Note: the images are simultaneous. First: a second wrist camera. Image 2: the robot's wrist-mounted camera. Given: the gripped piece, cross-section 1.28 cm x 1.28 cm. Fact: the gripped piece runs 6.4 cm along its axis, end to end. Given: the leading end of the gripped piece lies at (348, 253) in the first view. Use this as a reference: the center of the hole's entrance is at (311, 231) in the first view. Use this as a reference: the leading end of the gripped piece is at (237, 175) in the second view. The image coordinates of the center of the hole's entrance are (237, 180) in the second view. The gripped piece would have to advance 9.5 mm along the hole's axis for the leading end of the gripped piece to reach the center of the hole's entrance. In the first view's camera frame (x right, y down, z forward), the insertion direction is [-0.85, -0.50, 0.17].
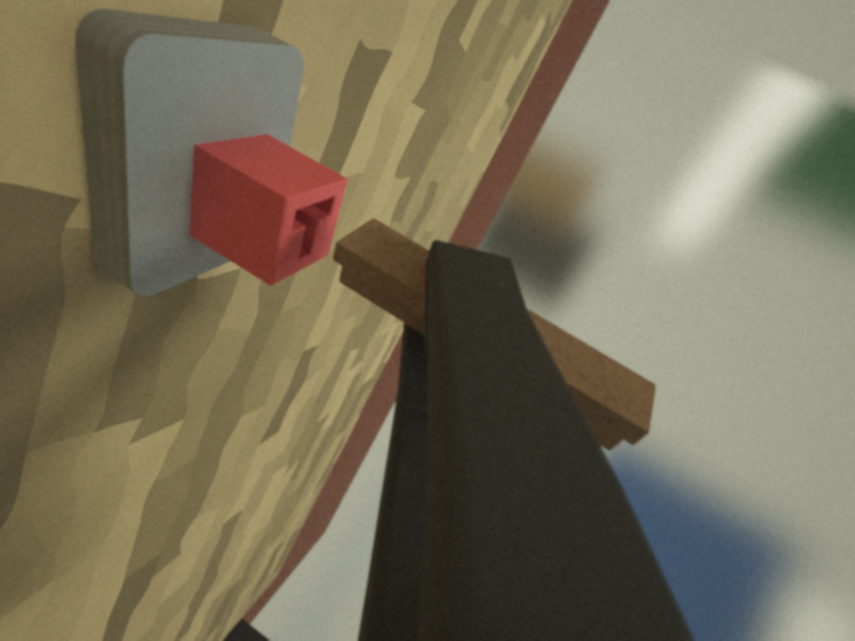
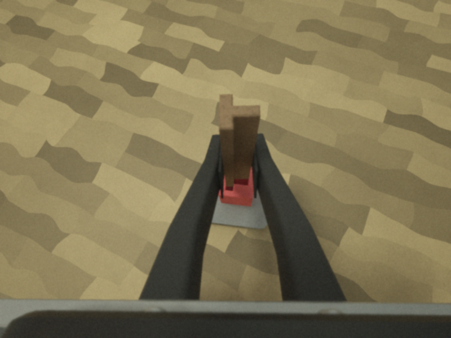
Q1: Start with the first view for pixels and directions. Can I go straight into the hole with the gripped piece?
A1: Not yet. Roll the gripped piece 7 degrees clockwise, as seen from its tail end. Then slide it straight in.
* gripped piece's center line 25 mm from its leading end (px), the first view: (451, 316)
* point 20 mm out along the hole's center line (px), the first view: (391, 278)
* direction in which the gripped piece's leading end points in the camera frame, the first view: [-0.84, -0.52, 0.15]
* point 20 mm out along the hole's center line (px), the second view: (237, 169)
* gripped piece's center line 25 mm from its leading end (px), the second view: (237, 158)
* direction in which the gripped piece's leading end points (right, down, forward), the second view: [0.04, 0.34, 0.94]
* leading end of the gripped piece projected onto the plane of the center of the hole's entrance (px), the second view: (237, 180)
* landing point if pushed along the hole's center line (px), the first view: (311, 231)
